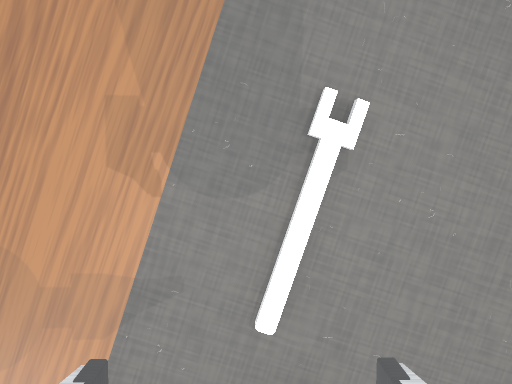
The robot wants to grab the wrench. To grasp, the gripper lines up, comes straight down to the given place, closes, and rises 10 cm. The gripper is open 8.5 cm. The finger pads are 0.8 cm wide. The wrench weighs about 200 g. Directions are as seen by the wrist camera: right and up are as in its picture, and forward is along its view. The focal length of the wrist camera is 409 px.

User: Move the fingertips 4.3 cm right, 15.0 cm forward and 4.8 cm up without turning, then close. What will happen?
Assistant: The fingers miss it, and close on air.
